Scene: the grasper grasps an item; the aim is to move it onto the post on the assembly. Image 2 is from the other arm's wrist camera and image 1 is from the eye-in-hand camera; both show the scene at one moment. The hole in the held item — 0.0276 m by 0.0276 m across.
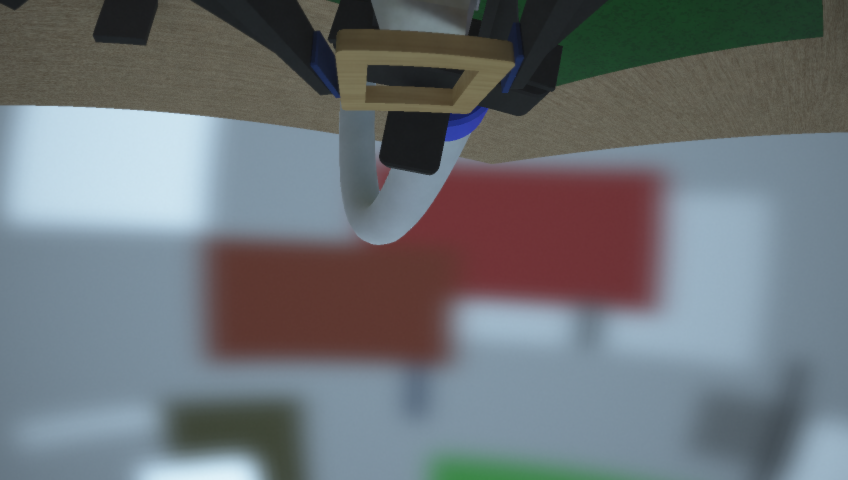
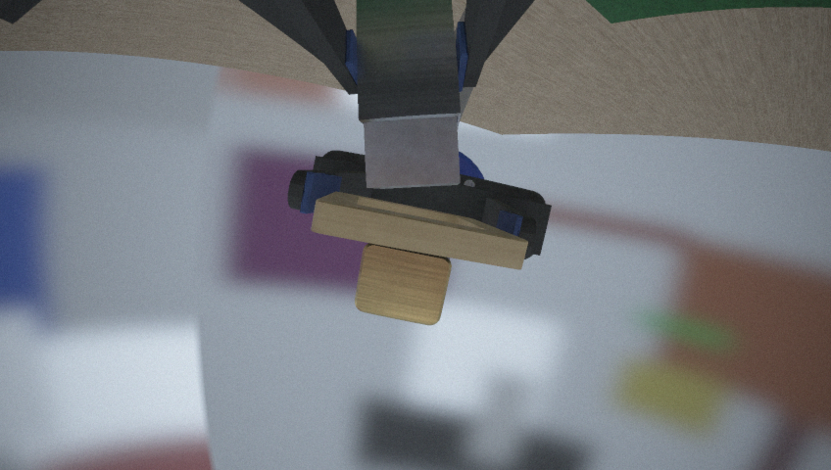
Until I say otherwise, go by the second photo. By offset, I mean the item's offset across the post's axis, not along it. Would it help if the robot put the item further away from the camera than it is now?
Yes

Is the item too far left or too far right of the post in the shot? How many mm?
Left, 1 mm

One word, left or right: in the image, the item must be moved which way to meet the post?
right

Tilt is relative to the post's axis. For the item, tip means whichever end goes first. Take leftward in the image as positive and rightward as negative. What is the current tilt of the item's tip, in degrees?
-15°
